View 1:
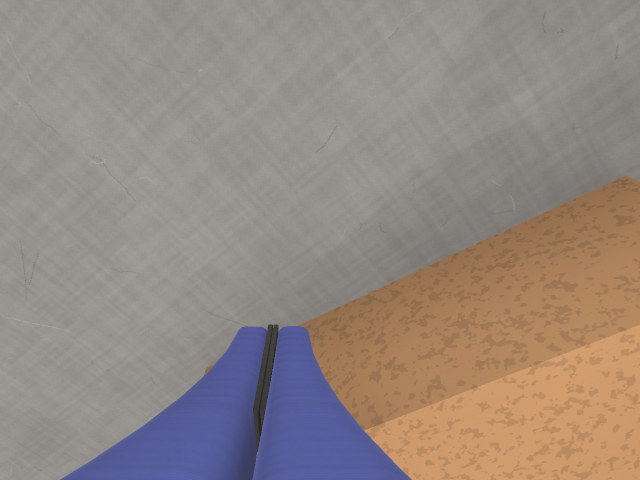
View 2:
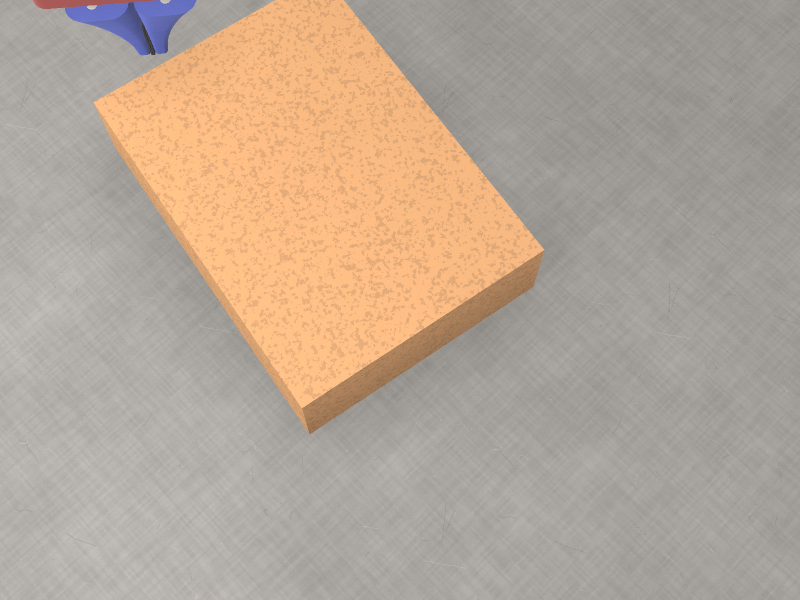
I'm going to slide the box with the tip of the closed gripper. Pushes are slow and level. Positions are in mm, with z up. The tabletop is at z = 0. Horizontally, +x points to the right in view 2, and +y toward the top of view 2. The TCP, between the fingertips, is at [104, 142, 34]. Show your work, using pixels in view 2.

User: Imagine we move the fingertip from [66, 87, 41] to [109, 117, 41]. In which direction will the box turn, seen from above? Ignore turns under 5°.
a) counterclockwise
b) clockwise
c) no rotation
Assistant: Center of mass: [316, 195]
Path: [65, 133] to [158, 81]
Looking along the push, its line passes 91 mm left of the center of mass.
Pushing on the left turns it clockwise.
Answer: b
